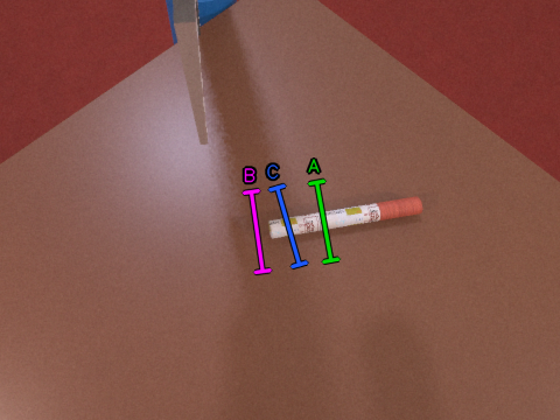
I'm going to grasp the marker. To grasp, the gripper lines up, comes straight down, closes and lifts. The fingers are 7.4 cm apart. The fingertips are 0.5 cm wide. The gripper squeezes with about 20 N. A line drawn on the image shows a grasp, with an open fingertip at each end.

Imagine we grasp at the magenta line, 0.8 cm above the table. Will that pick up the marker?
No.
